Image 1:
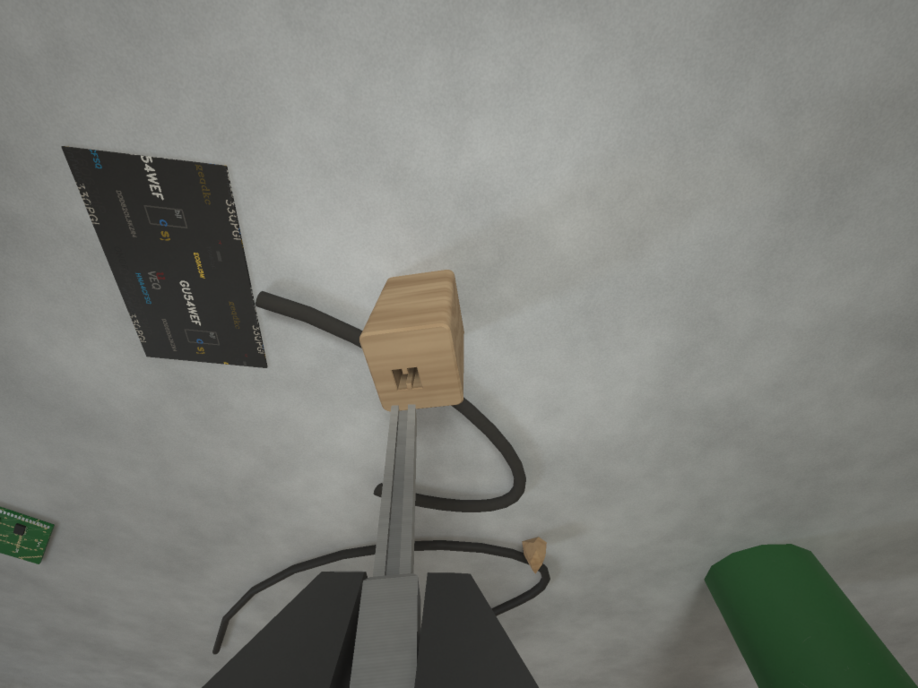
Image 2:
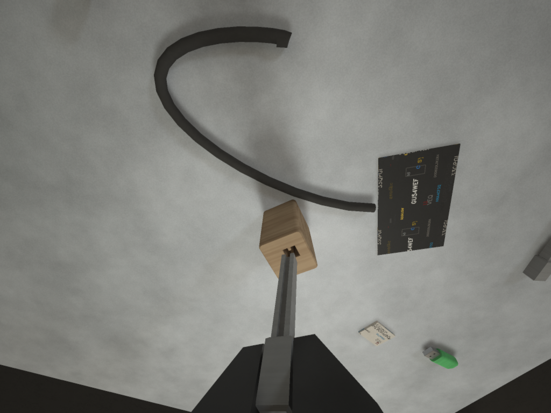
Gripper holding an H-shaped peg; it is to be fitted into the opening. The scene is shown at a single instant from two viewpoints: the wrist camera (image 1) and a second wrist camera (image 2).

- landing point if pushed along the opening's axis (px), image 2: [288, 247]
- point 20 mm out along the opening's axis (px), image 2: [293, 276]
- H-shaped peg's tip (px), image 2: [289, 258]
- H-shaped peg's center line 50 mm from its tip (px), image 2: [282, 349]
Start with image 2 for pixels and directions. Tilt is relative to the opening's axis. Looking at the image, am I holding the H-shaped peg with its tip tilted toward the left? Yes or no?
No
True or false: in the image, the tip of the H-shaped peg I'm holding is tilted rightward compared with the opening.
True
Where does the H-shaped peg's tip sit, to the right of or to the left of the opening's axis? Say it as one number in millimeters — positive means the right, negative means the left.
-1
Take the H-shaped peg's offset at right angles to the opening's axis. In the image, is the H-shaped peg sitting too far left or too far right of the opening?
Left
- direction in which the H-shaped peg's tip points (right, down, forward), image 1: [-0.09, -0.53, 0.84]
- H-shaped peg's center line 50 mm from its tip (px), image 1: [392, 599]
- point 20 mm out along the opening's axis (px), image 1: [396, 424]
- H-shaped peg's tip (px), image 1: [404, 413]
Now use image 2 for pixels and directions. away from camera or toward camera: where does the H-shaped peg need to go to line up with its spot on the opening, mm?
away from camera, 5 mm
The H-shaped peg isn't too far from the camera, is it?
No, it isn't.
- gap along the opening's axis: 11 mm
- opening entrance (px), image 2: [291, 252]
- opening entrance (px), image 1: [407, 379]
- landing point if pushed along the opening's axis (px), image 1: [409, 390]
